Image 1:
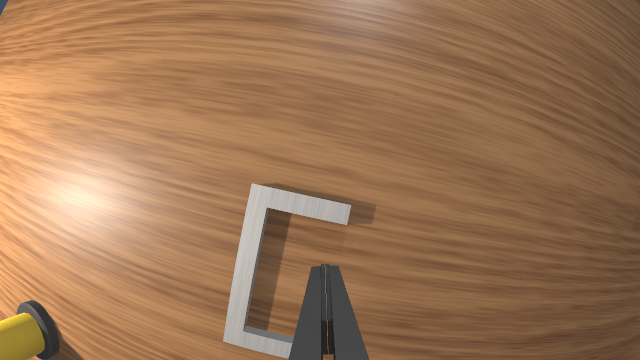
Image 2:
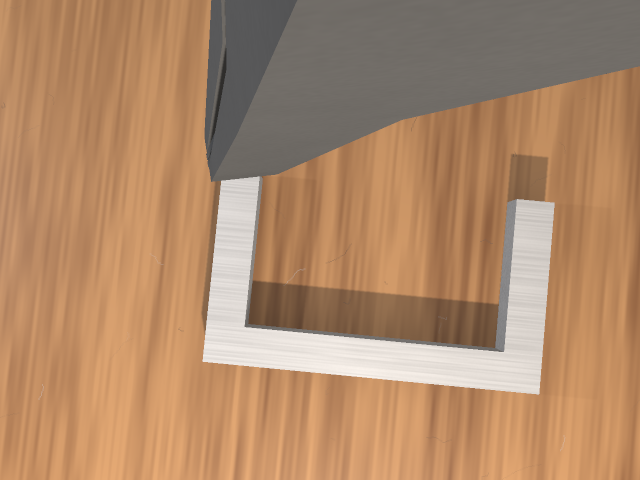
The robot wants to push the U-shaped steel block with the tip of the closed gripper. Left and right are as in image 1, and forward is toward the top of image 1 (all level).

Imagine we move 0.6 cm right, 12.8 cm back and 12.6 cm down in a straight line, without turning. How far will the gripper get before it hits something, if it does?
All the way
